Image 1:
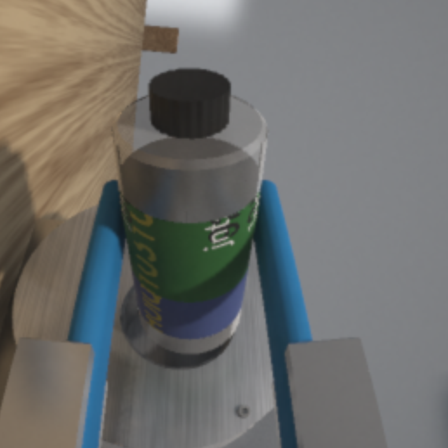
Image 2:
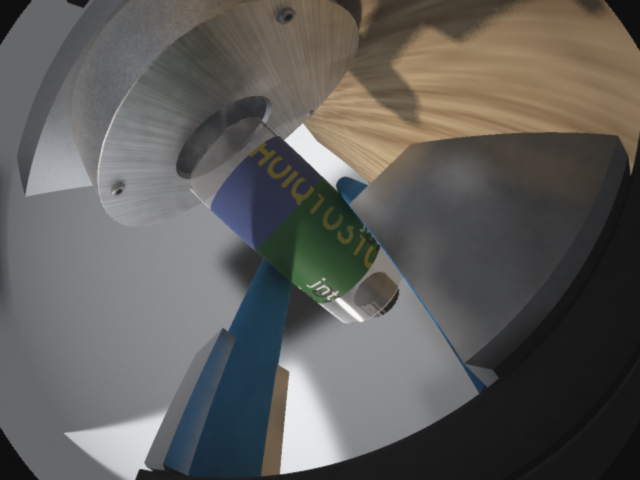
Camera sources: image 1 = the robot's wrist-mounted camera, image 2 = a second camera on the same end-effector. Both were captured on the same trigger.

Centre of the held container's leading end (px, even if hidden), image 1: (189, 312)
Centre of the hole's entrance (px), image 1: (178, 316)
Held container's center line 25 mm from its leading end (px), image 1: (189, 281)
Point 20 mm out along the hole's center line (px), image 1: (182, 296)
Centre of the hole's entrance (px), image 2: (225, 139)
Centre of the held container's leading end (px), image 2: (223, 153)
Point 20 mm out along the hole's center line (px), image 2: (249, 168)
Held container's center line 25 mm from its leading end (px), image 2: (258, 186)
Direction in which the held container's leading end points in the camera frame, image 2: [-0.71, -0.66, -0.23]
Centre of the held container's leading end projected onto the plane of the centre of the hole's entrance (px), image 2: (218, 147)
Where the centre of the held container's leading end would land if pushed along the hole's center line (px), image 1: (188, 316)
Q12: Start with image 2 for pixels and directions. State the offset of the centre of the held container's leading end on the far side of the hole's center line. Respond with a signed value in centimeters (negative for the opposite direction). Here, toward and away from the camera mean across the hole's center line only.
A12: 0.16
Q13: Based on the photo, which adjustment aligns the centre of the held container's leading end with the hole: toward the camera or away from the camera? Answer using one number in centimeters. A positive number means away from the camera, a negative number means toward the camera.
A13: -0.16
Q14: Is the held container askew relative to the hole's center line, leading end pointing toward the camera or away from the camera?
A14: Toward
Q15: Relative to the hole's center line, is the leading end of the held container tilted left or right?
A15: Left
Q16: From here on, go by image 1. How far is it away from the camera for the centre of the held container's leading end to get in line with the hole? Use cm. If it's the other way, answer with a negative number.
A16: -0.12
